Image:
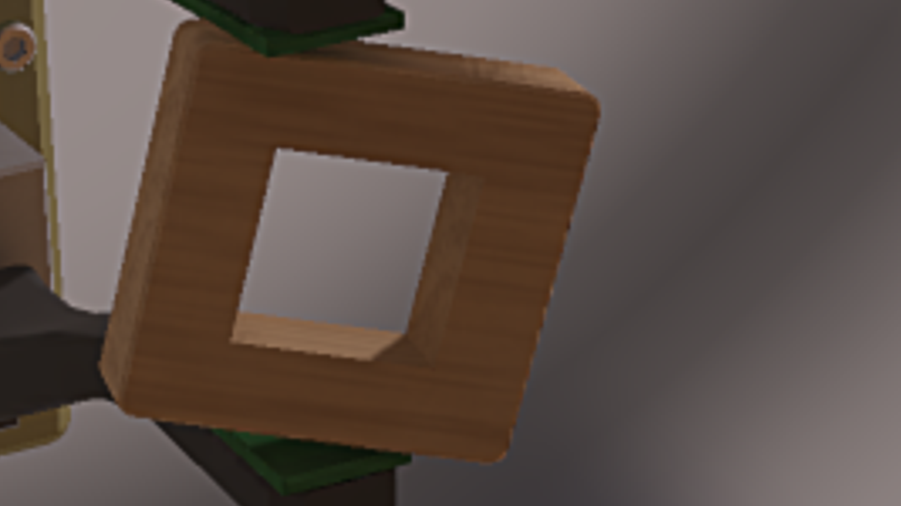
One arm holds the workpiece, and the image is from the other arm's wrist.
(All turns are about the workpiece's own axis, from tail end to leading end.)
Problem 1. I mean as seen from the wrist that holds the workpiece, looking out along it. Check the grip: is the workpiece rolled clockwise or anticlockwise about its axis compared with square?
anticlockwise
